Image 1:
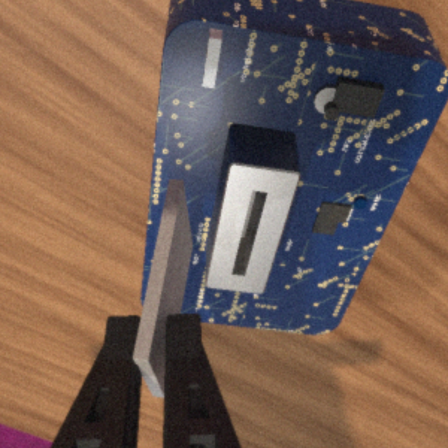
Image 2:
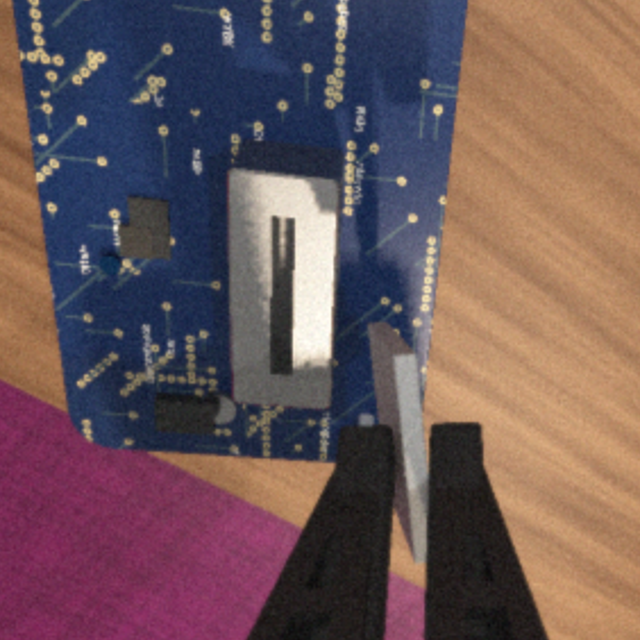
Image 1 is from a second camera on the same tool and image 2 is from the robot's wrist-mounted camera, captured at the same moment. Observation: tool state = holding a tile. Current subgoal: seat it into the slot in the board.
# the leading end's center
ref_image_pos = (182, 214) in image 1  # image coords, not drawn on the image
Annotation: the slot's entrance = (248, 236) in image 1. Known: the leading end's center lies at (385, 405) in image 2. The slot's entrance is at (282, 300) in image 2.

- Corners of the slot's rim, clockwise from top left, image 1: (252, 190), (267, 192), (245, 276), (231, 274)
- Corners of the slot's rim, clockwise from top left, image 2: (270, 215), (295, 218), (292, 376), (270, 374)
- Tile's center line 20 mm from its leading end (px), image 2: (399, 431)
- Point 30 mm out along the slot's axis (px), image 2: (259, 396)
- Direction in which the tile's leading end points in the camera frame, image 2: [-0.23, -0.25, 0.94]
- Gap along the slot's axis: 0.0098 m
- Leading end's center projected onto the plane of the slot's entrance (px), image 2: (386, 375)
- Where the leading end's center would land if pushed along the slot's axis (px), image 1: (184, 186)
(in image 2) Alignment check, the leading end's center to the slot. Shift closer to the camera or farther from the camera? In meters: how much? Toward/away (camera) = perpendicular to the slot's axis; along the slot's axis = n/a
0.0109 m closer
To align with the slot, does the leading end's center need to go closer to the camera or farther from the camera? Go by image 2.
Closer
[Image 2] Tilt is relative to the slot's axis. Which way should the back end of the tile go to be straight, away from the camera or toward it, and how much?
Away from the camera, 21 degrees.
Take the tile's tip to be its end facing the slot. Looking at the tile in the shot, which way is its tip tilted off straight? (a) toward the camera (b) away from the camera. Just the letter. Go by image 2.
b
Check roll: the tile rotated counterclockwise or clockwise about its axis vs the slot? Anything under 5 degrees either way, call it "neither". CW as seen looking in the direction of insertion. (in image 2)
Counterclockwise
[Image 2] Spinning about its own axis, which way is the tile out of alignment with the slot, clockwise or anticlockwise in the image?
It's out anticlockwise.
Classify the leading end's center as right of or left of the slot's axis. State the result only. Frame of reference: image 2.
Right
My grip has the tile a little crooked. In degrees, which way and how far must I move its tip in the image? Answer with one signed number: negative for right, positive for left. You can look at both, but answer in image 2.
-3°
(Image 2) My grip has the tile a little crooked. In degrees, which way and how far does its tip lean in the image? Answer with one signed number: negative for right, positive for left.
3°
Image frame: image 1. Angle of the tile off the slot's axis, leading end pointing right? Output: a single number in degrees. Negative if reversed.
7
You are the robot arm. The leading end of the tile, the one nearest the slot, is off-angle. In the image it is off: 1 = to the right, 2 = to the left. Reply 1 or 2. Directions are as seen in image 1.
1
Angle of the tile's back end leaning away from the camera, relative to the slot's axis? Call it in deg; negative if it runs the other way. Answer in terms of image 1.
20
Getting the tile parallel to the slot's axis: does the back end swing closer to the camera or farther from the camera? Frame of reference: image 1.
Closer
